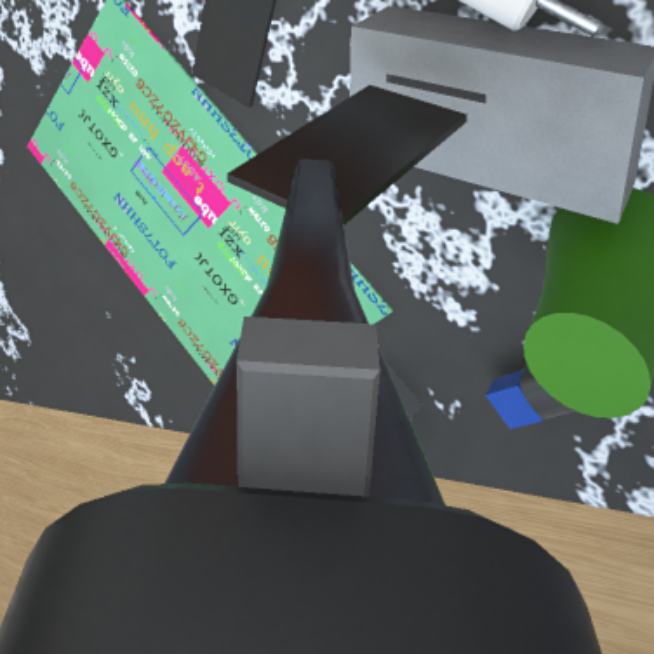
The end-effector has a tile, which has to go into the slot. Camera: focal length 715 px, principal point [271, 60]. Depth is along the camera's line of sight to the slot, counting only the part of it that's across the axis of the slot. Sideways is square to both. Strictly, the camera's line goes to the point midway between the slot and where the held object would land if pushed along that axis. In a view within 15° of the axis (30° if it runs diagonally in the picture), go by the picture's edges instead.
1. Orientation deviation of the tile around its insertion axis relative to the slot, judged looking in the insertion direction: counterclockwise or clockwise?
clockwise
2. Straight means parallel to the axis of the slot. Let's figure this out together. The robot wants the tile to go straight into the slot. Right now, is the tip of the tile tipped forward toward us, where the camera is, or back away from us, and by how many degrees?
Forward toward us, 5 degrees.
